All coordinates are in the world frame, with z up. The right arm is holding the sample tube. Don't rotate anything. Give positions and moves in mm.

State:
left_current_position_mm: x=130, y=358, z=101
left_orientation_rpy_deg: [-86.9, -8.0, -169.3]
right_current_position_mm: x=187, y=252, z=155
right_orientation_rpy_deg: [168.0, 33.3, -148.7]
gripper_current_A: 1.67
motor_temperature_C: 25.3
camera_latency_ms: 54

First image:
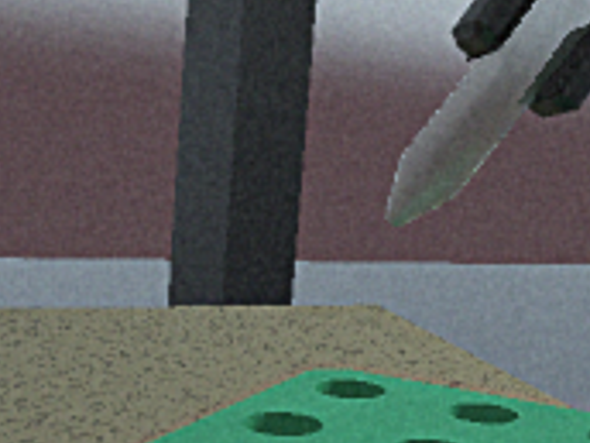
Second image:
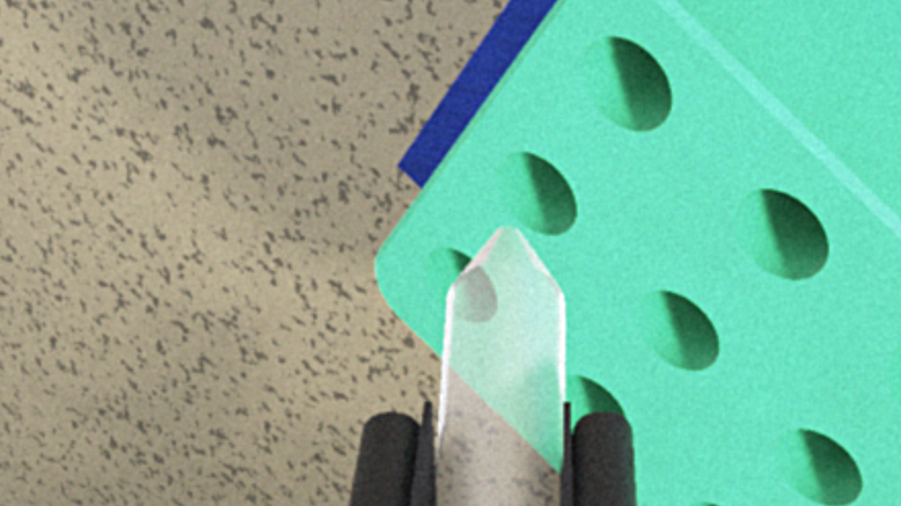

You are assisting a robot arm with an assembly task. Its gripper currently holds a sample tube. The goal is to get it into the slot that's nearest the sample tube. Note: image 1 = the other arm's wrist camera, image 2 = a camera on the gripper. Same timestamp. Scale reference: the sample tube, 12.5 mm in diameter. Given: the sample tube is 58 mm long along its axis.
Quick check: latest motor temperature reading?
25.3 C

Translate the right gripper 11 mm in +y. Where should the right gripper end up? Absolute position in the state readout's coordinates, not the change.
x=187, y=263, z=155
